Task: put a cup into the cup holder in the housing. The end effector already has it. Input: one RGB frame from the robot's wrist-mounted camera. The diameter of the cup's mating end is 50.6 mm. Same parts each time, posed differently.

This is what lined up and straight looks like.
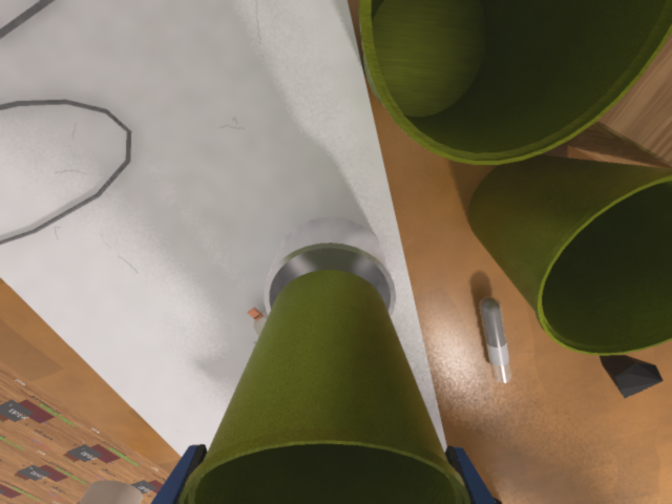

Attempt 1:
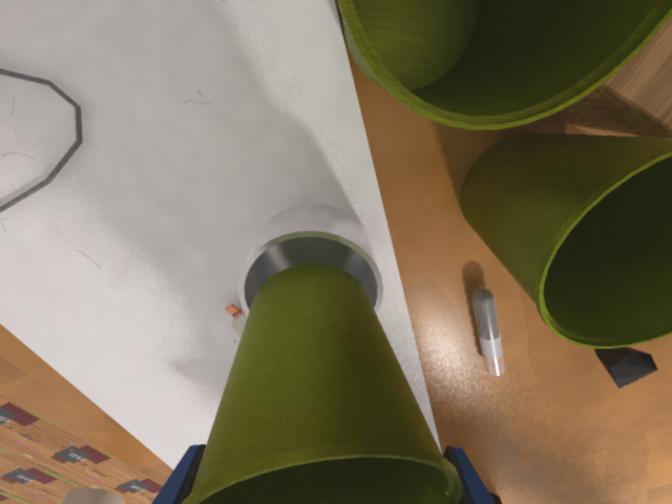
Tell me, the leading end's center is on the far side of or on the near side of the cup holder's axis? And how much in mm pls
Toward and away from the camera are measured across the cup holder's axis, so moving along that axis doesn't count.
far side, 5.2 mm
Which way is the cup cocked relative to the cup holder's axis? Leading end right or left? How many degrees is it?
left, 5 degrees
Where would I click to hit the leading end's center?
(311, 311)

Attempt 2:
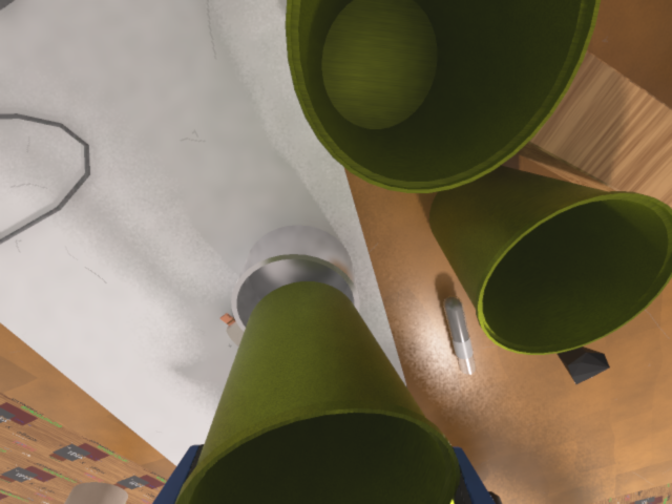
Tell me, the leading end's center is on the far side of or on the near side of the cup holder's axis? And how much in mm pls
near side, 0.8 mm
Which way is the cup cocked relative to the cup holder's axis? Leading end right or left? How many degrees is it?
left, 6 degrees
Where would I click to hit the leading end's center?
(304, 331)

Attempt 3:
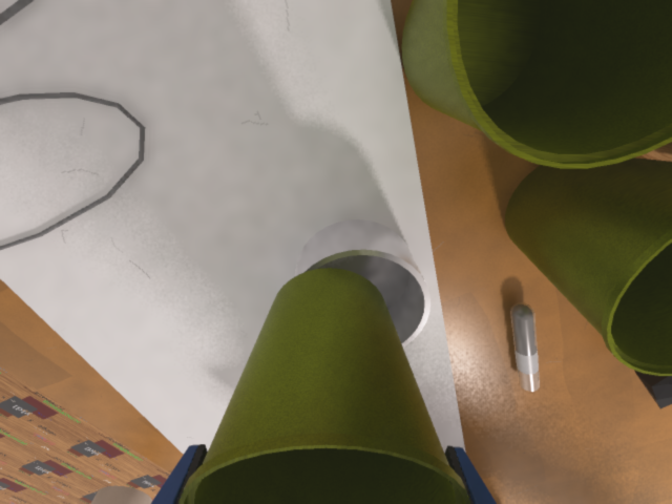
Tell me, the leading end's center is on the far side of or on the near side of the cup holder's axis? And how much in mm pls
far side, 0.1 mm
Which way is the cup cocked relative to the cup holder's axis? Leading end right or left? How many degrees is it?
0 degrees
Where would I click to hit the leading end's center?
(329, 316)

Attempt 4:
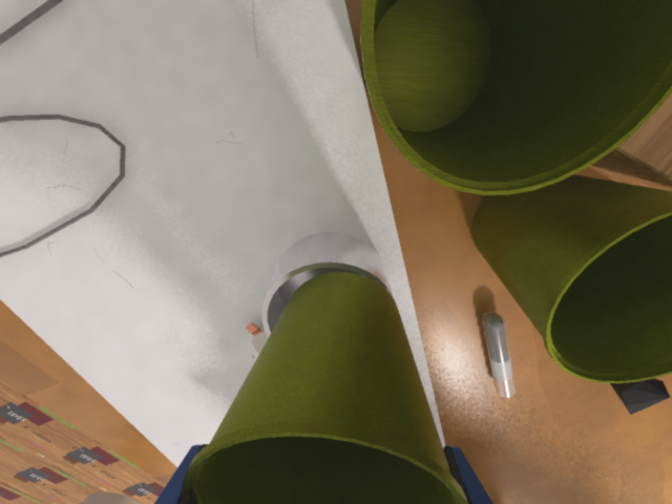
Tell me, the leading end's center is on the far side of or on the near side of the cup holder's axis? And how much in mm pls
near side, 4.1 mm
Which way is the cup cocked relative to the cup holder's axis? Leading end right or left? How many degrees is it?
right, 5 degrees
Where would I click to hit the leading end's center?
(342, 321)

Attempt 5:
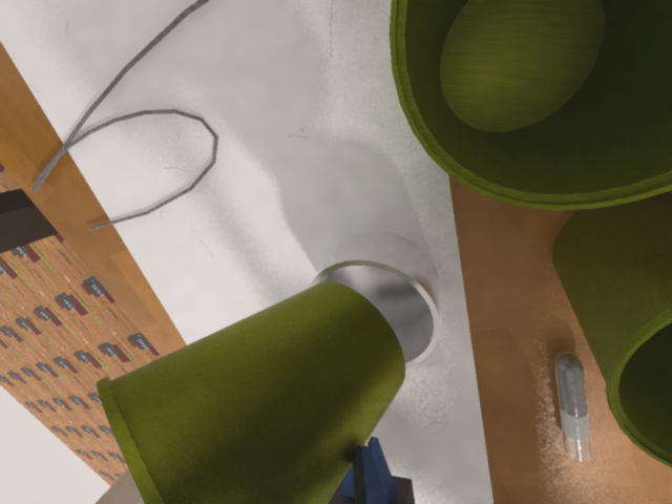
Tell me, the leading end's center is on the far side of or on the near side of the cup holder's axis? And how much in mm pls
near side, 5.4 mm
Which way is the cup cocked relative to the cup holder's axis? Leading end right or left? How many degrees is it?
right, 23 degrees
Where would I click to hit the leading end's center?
(348, 339)

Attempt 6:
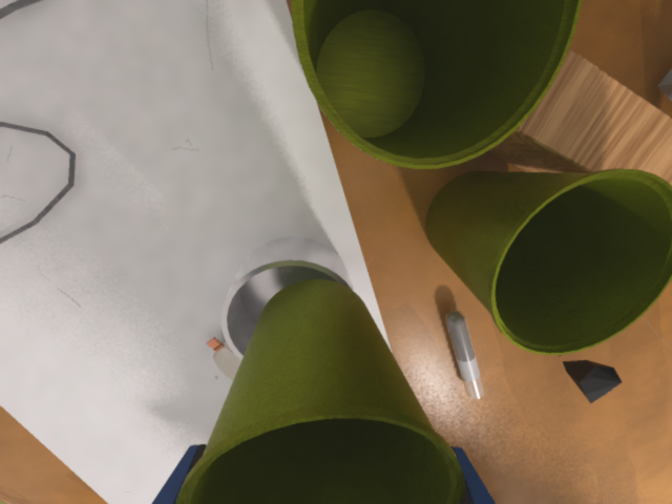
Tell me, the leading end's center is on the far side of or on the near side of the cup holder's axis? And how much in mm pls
far side, 0.8 mm
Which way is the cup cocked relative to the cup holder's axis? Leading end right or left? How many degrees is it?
0 degrees
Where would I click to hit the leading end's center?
(315, 329)

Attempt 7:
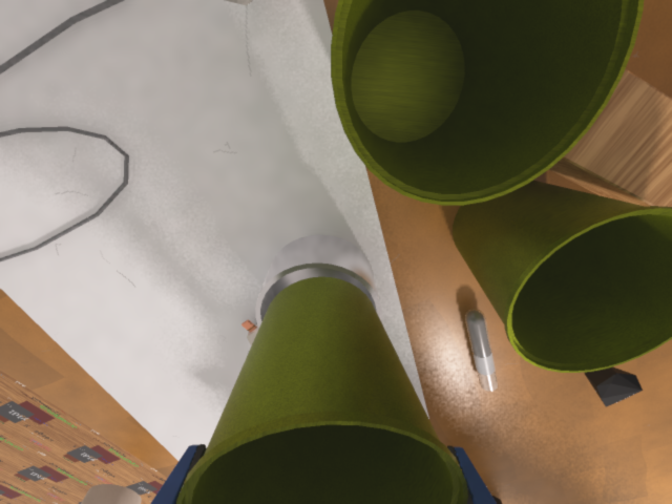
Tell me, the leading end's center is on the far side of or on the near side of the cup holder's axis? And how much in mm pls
near side, 6.6 mm
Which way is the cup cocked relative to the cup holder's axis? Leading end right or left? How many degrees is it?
left, 3 degrees
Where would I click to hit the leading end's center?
(321, 326)
